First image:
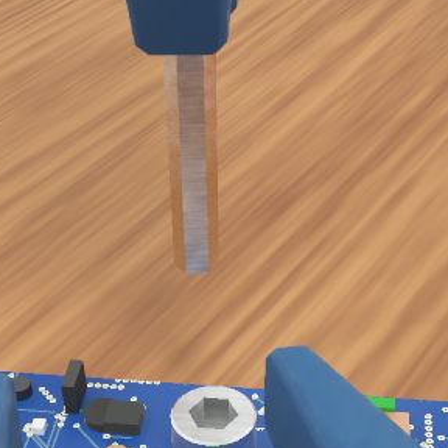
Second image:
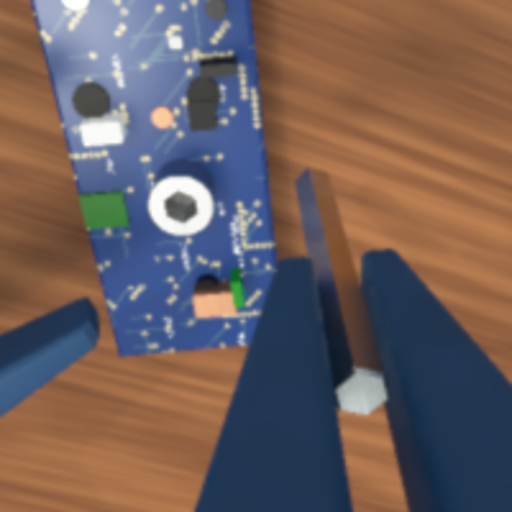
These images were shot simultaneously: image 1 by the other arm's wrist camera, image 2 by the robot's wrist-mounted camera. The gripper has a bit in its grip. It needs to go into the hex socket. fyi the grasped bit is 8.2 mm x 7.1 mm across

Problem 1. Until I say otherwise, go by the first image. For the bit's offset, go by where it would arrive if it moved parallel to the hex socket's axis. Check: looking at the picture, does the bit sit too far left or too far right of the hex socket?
Too far left
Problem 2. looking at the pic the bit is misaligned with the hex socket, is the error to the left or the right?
to the left
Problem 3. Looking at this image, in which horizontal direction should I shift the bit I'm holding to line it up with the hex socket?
To the right.
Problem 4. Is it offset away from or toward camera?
Away
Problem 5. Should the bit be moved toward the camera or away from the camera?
toward the camera
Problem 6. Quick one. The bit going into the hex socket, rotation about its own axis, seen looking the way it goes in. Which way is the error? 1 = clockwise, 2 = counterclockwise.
2
